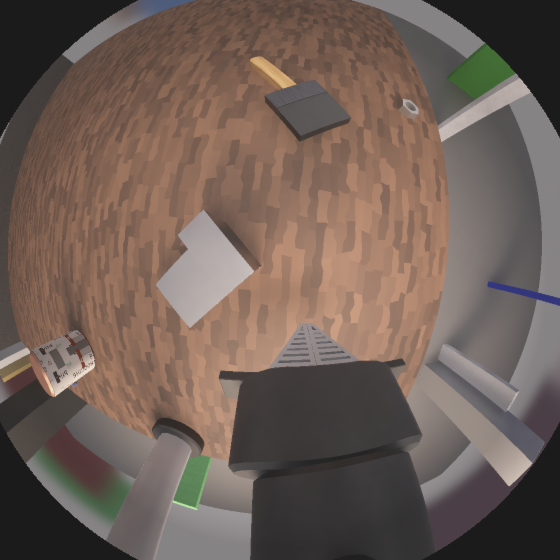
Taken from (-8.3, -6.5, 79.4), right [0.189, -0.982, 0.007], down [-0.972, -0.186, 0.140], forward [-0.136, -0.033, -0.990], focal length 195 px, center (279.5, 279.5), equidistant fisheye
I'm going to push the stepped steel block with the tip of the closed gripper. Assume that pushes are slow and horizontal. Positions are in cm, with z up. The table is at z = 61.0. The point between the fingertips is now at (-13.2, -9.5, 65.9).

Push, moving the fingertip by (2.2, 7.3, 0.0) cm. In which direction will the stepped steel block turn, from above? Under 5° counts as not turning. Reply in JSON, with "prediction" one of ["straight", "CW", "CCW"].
{"prediction": "straight"}

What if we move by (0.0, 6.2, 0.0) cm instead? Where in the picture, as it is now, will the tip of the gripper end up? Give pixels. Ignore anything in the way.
(223, 310)

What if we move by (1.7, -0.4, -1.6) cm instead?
(313, 300)

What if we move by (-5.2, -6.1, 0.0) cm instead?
(356, 385)

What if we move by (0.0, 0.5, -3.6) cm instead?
(295, 310)
